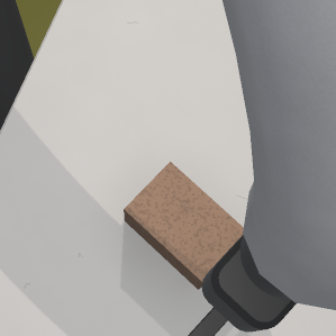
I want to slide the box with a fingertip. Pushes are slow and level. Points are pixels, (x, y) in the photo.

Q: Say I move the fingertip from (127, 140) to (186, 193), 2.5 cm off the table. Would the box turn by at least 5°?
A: Yes.
